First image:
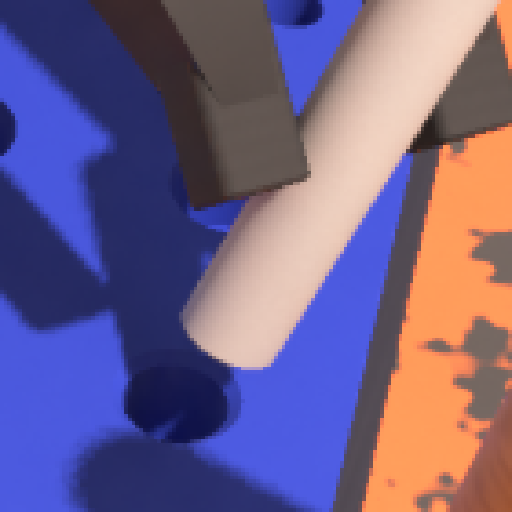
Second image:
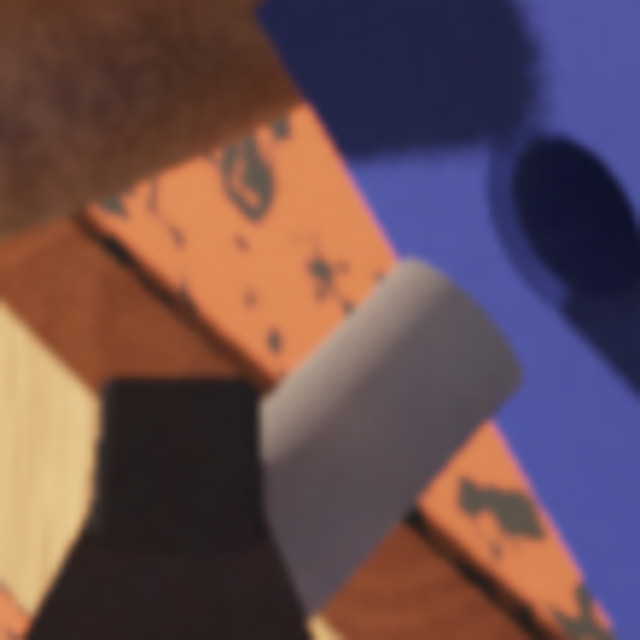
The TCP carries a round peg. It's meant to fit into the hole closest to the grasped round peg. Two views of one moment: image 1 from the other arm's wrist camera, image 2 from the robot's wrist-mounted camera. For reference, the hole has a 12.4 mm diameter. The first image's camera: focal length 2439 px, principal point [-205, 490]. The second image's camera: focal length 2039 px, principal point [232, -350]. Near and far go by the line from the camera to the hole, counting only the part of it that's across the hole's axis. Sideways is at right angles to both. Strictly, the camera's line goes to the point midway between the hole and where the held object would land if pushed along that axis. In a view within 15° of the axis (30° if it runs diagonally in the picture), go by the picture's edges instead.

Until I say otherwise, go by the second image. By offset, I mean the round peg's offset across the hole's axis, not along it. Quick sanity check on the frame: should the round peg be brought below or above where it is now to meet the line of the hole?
Above

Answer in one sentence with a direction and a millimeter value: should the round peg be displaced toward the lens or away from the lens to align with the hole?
It should be displaced 4 mm toward the lens.

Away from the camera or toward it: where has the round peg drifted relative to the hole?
Away from it

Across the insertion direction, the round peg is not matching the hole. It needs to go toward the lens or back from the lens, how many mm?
Toward the lens, 4 mm.

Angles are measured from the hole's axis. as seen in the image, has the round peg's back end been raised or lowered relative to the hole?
it's been lowered.

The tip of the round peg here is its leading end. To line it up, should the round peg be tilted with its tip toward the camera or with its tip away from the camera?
Tilt it 16.4° with its tip away from the camera.

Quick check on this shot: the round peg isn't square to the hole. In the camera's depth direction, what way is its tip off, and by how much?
Toward the camera, 16.4°
